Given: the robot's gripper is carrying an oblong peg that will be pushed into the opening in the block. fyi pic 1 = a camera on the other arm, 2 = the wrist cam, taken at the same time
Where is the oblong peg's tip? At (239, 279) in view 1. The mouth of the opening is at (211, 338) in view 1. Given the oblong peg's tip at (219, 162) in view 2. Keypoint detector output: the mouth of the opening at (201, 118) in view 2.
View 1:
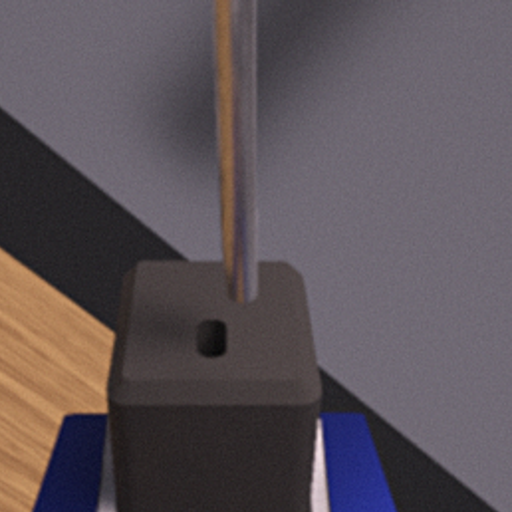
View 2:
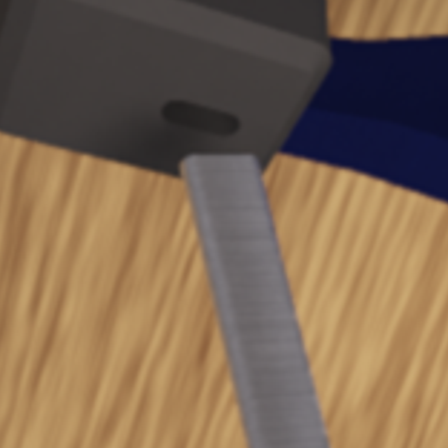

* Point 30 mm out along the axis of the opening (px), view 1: (211, 98)
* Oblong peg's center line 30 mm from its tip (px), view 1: (233, 36)
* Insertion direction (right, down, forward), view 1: [0.00, 0.77, 0.64]
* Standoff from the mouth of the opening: 8.8 mm
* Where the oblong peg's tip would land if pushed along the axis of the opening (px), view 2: (217, 100)
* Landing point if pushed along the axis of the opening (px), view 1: (238, 340)
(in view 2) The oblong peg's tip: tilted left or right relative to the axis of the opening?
Left
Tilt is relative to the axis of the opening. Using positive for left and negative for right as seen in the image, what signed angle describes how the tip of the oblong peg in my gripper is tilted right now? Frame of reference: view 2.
11°
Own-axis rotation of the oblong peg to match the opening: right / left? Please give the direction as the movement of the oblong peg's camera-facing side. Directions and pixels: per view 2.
Right
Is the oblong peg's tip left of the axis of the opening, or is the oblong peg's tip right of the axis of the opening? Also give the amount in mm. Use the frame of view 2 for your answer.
Right, 1.9 mm
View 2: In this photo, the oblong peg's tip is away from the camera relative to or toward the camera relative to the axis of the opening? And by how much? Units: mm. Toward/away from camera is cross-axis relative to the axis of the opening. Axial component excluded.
Toward, 2.9 mm
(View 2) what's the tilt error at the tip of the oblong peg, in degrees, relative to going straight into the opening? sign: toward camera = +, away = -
+7°
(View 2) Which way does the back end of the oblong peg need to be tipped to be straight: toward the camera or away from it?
The back end needs to be tipped toward the camera.
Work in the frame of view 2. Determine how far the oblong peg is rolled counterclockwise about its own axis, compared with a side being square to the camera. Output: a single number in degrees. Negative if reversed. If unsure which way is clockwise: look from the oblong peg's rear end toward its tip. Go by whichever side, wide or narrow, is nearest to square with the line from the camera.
-24
